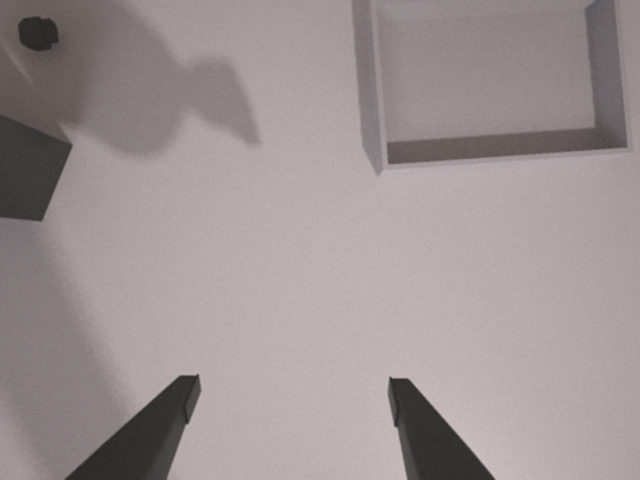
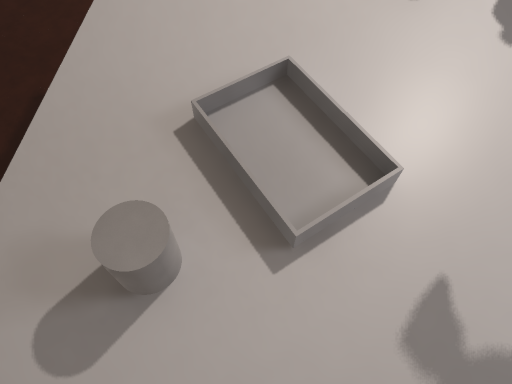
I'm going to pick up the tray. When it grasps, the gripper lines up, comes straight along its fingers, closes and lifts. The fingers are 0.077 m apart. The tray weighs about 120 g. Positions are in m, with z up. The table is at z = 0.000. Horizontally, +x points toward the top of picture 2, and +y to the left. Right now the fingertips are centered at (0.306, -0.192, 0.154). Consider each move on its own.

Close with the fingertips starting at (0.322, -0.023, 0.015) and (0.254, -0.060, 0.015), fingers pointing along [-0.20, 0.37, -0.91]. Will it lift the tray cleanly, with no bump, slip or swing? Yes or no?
Yes

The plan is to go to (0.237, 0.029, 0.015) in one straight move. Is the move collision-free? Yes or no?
Yes

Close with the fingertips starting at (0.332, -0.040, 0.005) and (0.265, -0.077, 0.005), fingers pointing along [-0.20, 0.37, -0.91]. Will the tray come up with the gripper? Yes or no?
No
